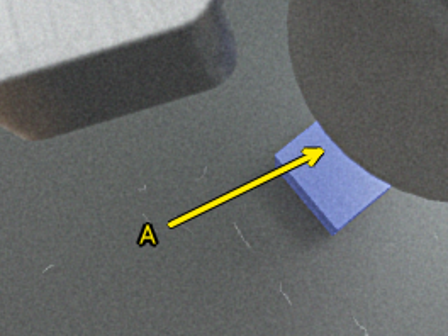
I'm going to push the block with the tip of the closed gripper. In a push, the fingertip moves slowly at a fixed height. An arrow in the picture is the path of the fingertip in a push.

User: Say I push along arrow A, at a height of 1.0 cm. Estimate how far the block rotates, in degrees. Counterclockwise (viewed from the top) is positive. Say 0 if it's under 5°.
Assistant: -43
